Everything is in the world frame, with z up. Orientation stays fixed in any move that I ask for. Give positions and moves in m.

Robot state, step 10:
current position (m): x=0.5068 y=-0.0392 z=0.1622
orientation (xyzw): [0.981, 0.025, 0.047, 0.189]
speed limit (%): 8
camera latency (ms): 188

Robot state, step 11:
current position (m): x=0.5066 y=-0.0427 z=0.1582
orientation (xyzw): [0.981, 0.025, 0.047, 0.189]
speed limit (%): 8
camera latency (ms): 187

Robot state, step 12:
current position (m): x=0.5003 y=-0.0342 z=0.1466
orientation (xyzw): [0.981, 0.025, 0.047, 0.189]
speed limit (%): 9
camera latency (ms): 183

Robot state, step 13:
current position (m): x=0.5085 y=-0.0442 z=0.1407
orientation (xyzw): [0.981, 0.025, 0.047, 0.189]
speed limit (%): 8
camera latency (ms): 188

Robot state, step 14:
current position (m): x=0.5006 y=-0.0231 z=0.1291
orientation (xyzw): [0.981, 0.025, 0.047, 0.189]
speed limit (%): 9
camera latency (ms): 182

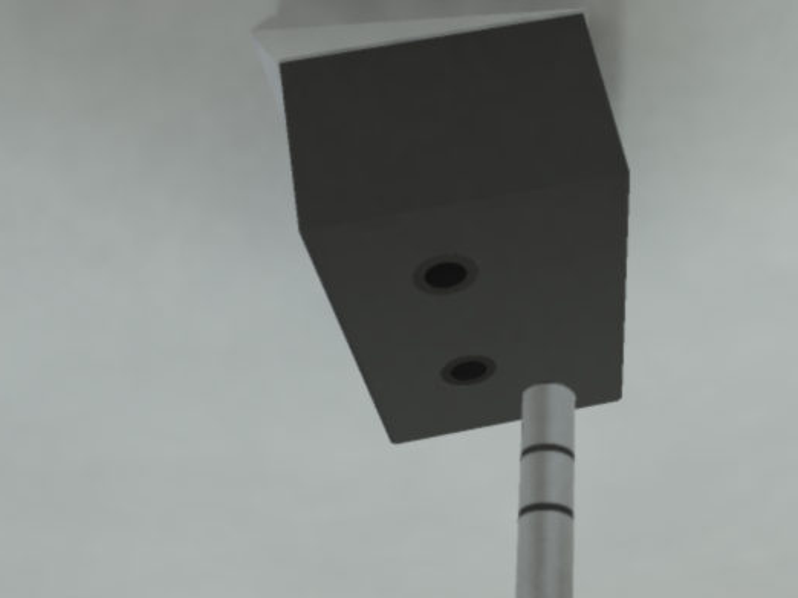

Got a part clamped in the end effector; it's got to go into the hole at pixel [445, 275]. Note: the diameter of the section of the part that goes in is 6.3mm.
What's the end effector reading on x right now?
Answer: 0.5006
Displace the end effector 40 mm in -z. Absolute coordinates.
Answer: x=0.5006 y=-0.0231 z=0.0891
